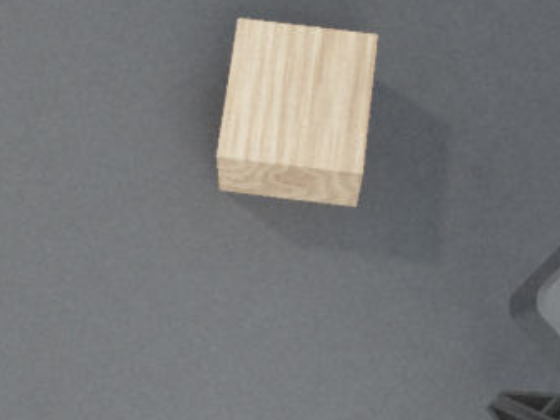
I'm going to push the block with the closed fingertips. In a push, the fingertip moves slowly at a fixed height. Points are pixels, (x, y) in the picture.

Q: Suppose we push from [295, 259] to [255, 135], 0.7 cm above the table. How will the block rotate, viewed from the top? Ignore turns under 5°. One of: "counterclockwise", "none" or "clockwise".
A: clockwise
